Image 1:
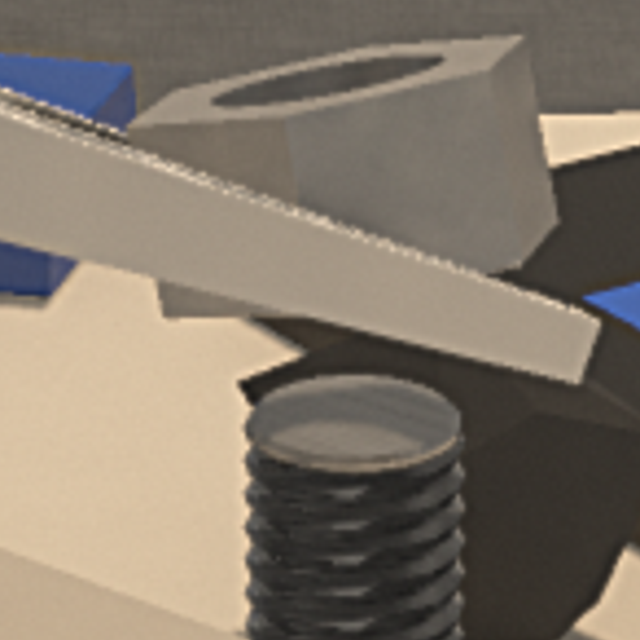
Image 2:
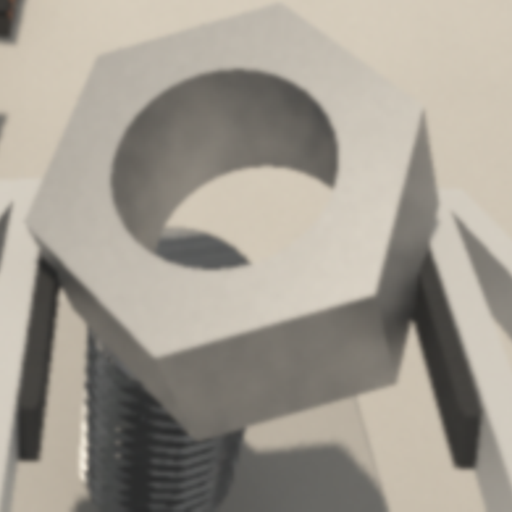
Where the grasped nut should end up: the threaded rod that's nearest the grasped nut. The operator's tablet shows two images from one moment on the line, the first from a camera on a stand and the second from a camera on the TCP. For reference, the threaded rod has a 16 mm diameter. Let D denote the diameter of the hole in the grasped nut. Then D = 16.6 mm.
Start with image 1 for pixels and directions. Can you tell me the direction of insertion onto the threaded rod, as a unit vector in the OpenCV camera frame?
[-0.01, 0.93, 0.37]
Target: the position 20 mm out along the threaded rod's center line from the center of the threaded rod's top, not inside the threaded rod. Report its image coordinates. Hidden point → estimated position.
[353, 151]
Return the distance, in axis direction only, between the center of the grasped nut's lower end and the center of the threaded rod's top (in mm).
13.3 mm
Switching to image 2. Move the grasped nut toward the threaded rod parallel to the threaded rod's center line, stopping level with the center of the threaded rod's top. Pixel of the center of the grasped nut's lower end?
[239, 339]
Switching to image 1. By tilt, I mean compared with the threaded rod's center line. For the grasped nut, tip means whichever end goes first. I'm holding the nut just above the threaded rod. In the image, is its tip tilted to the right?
Yes
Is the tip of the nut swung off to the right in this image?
Yes.
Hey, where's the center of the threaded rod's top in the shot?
[353, 415]
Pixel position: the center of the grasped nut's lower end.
[363, 272]
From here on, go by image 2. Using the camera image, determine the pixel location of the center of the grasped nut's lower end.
[256, 259]
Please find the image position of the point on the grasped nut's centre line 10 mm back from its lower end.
[232, 190]
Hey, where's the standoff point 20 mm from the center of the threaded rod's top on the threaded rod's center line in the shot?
[200, 174]
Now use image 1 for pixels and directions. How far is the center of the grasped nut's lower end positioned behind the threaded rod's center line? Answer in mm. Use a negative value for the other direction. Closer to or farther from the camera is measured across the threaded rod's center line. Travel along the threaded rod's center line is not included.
-5.8
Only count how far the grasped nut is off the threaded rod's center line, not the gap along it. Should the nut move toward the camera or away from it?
away
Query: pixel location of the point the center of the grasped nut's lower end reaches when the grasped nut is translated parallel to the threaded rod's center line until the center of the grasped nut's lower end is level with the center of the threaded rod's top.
[363, 448]
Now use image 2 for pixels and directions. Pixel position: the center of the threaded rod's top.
[180, 303]
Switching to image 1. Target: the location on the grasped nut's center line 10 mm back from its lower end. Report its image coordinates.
[336, 131]
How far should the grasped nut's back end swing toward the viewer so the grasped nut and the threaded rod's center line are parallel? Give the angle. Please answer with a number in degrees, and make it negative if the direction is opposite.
+13
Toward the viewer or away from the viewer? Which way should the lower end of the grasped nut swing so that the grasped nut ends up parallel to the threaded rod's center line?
Away
